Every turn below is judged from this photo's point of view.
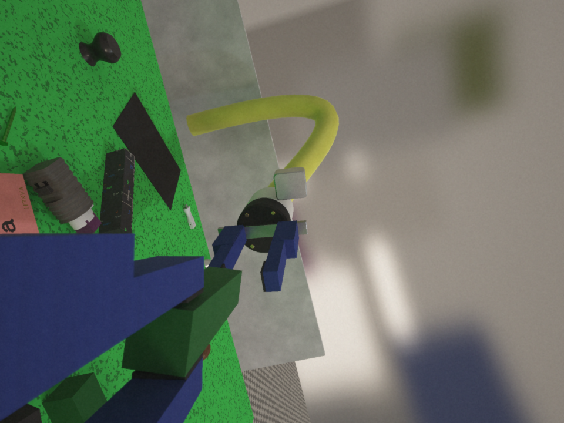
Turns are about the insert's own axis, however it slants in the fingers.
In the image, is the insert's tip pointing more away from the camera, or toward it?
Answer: away
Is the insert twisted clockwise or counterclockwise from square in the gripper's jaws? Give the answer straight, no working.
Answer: clockwise
